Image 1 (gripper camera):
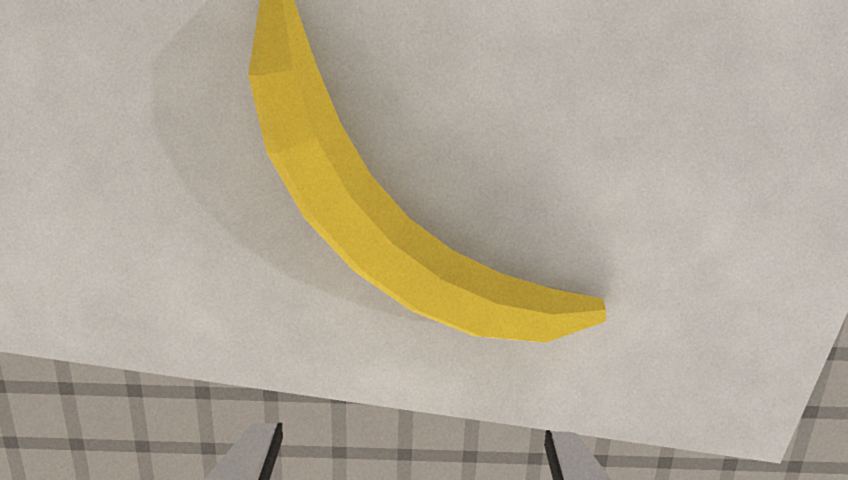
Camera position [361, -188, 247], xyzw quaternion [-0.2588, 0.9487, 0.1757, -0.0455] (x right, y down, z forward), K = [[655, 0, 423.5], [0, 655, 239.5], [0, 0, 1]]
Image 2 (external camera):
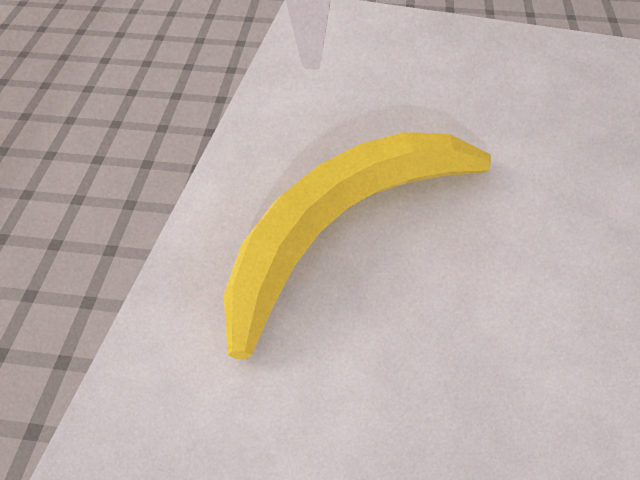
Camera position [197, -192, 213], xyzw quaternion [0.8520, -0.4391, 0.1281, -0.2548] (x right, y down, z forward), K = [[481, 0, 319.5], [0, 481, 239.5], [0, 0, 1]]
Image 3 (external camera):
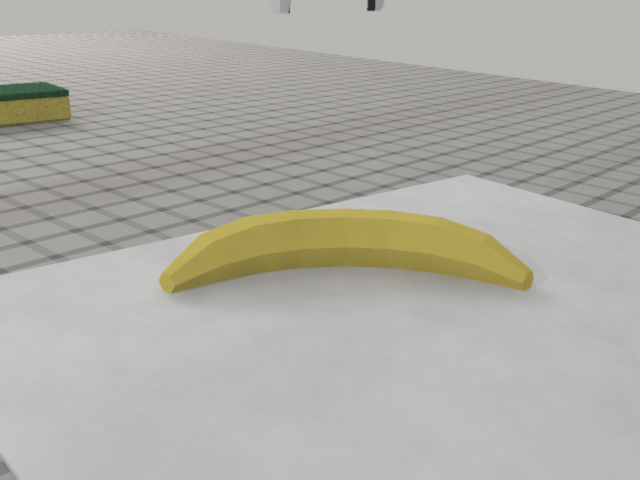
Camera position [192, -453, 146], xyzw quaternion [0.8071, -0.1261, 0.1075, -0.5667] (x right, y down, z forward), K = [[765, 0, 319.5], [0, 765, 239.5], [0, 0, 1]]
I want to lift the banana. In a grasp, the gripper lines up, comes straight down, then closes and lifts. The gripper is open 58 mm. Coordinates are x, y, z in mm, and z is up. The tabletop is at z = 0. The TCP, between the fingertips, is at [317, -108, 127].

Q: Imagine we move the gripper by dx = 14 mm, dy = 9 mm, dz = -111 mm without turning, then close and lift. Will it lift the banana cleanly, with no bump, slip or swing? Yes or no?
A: No
